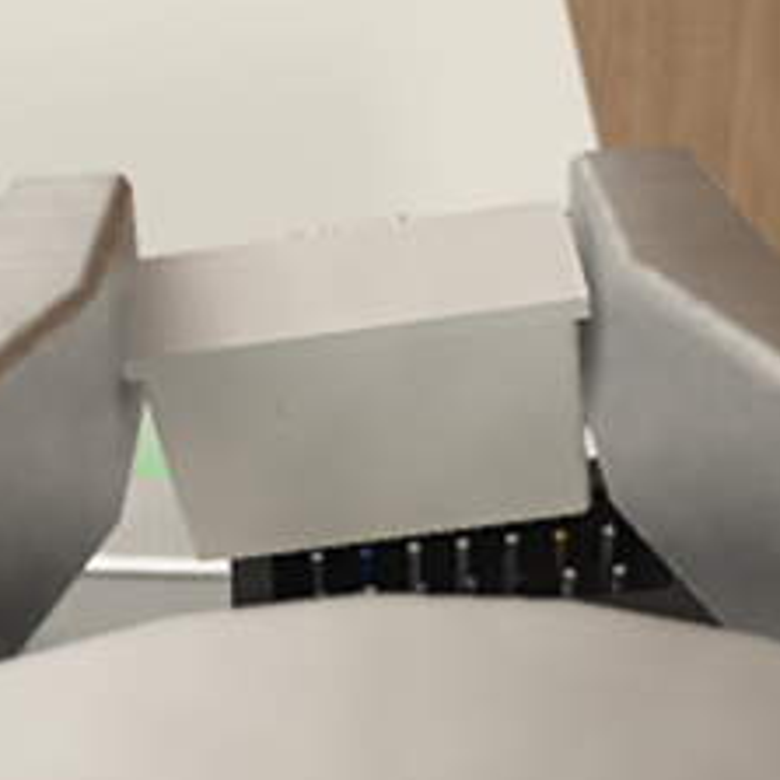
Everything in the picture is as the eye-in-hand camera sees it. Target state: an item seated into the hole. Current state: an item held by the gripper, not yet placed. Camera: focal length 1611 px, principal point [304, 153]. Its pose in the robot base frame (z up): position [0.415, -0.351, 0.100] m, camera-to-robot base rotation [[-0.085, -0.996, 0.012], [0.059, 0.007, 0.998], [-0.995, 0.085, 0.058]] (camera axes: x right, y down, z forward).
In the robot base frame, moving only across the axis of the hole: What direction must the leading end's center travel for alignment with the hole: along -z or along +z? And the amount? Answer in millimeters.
-z, 6.6 mm
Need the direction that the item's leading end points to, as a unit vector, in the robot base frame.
[-0.79, 0.60, -0.05]
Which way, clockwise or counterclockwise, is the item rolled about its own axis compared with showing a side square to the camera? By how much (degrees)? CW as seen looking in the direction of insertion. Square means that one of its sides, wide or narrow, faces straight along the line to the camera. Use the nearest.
clockwise, 3°
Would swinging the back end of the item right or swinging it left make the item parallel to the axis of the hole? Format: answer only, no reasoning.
right
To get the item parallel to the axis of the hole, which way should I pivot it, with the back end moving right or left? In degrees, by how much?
right, 6°
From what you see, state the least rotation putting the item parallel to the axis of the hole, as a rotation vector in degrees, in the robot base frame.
[3, 5, 1]
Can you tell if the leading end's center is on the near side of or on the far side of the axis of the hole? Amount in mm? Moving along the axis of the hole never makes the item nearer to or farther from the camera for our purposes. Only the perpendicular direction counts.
far side, 1.3 mm
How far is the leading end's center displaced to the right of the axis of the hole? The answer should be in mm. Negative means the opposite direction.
-6.7
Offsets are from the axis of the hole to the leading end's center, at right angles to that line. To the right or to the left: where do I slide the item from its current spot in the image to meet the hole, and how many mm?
To the right, 6.7 mm
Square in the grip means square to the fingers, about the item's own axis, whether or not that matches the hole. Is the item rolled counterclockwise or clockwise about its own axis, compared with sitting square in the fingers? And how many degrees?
counterclockwise, 2°
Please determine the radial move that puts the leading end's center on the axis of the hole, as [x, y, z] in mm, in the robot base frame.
[-1.3, -1.2, -6.6]
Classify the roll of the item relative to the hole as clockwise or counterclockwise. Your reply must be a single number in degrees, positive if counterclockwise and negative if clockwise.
-1
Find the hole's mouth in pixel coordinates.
[466, 550]
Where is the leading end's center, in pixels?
[385, 488]
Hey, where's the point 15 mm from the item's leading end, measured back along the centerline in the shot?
[362, 358]
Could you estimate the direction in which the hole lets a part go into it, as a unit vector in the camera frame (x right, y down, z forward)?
[0.05, 0.81, 0.59]
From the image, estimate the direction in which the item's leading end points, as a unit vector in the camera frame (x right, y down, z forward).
[0.15, 0.79, 0.59]
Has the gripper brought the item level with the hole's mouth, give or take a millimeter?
no
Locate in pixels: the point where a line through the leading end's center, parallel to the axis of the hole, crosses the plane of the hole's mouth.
[387, 538]
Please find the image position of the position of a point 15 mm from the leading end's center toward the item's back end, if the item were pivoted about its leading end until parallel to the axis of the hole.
[381, 356]
